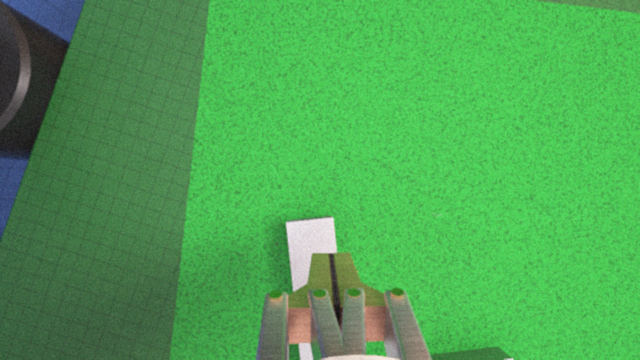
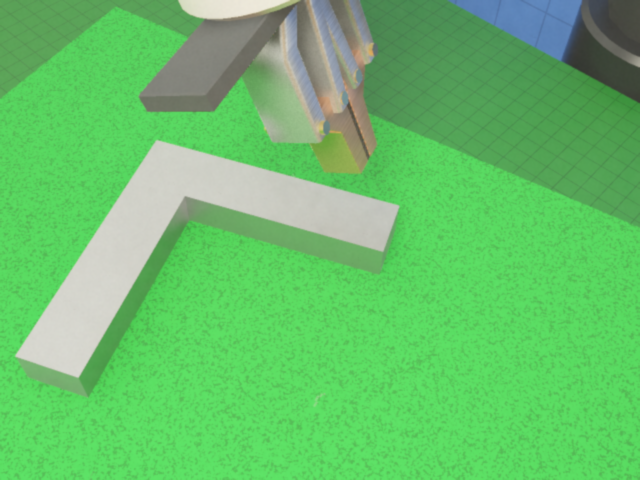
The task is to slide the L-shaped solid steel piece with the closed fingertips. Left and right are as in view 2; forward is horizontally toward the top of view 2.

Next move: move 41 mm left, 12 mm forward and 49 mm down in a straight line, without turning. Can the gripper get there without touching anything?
No
